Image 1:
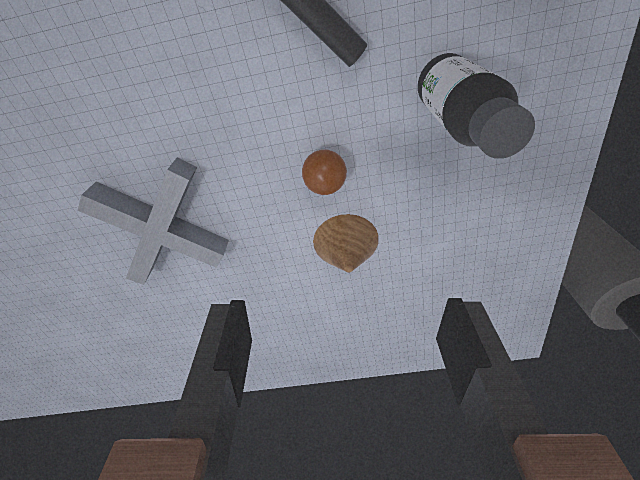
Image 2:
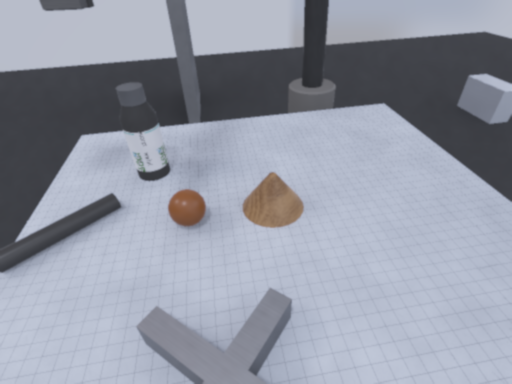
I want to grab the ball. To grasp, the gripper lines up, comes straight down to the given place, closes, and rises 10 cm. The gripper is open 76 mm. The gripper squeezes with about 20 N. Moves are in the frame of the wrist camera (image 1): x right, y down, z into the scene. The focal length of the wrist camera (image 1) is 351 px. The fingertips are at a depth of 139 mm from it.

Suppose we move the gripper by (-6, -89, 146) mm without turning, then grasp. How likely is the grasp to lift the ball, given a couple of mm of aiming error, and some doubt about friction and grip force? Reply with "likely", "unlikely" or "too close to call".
unlikely
